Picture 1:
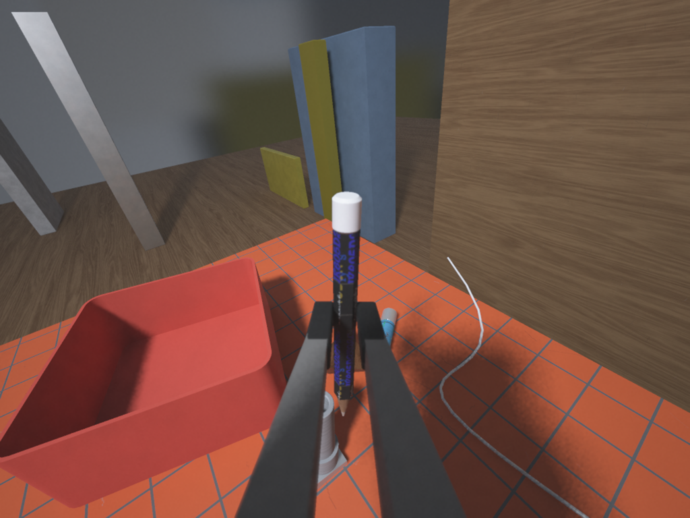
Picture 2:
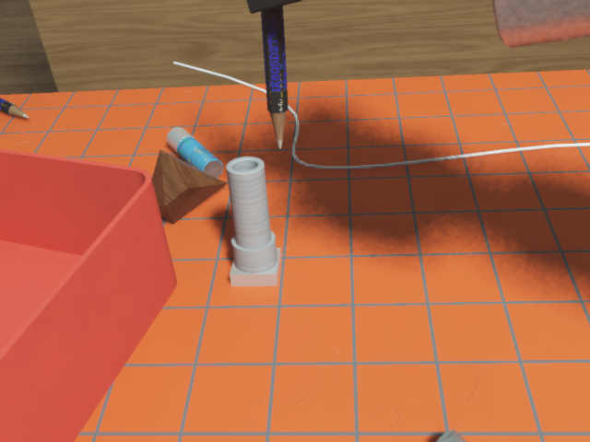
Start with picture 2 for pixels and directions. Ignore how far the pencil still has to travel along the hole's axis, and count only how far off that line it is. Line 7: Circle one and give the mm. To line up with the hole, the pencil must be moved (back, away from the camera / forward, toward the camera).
Forward, toward the camera, 3.1 mm
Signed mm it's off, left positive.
-16.7 mm
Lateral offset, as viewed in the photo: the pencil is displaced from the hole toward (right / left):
Right
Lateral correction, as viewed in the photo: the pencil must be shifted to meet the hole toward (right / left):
Left
